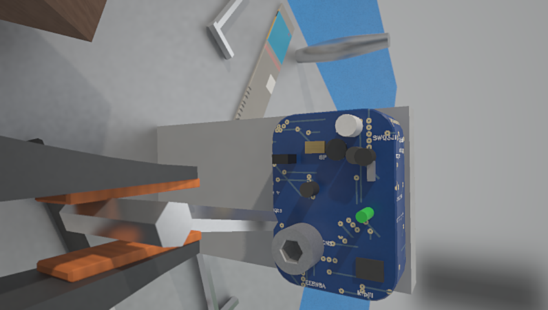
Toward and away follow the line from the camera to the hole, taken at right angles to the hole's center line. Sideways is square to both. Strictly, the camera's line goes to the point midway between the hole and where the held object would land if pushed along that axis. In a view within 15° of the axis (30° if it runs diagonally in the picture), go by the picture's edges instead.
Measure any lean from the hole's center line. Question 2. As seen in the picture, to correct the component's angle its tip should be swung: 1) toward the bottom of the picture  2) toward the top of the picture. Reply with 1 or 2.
2
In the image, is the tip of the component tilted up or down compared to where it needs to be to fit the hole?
down
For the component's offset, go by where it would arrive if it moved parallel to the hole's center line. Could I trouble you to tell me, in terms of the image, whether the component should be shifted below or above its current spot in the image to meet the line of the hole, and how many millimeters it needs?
Below, 12.6 mm
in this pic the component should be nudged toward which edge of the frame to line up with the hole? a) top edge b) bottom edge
b
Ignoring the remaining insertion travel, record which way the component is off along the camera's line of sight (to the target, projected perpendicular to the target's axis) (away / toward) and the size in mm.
Away, 2.7 mm
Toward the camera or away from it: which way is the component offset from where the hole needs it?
Away
